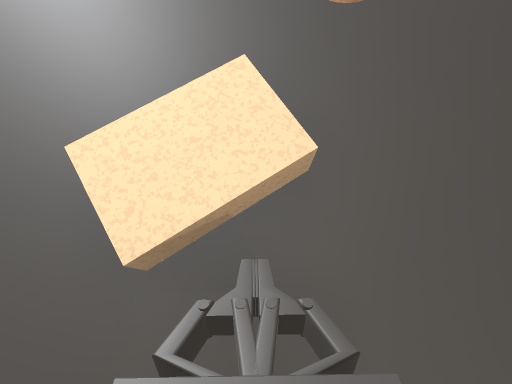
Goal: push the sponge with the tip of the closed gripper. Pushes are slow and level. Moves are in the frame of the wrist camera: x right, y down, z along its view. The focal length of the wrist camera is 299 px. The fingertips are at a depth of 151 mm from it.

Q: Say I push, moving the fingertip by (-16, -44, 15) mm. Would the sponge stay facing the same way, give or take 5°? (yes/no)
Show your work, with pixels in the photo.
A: The push goes from (255, 269) to (226, 182).
In the photo, it goes mostly up.
The center of mass is at (196, 159).
The push's line passes right of the center of mass.
Pushing up, right of the center of mass, turns it counterclockwise.
Answer: no

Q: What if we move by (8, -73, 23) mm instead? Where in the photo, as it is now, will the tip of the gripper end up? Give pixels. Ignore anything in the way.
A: (268, 133)

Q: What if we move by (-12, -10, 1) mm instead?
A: (231, 249)

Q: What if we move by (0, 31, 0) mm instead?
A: (255, 331)
